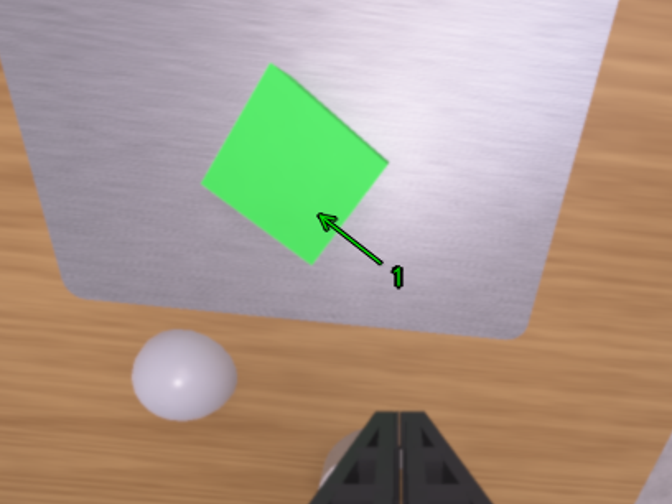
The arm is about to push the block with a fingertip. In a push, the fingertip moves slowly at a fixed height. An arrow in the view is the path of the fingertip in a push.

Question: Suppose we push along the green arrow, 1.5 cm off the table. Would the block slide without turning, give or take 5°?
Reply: No.
